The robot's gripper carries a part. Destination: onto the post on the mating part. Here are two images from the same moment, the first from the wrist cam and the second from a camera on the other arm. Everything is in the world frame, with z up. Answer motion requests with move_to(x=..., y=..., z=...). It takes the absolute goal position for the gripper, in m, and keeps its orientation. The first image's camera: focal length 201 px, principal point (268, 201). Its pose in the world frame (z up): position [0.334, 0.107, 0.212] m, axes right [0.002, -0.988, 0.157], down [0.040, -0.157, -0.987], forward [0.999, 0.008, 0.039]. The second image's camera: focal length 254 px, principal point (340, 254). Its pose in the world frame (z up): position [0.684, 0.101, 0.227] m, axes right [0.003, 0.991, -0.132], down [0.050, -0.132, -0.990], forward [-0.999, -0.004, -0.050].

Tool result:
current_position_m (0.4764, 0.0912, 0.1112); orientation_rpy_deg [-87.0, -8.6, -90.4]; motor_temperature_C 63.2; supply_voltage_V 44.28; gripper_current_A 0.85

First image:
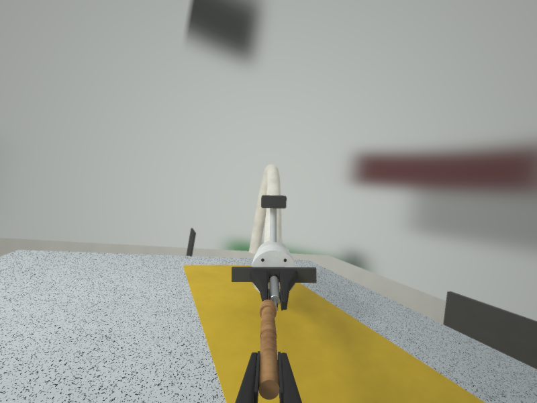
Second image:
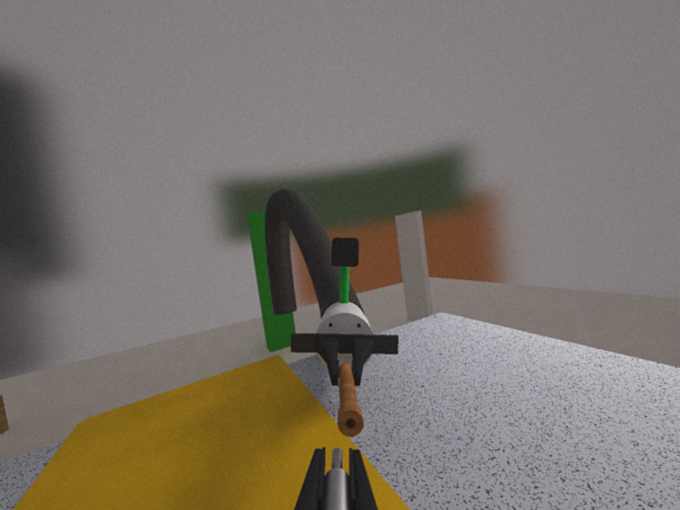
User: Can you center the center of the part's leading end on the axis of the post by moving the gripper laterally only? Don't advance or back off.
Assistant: move_to(x=0.4767, y=0.0823, z=0.1042)
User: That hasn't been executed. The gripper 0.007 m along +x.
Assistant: move_to(x=0.4834, y=0.0912, z=0.1112)
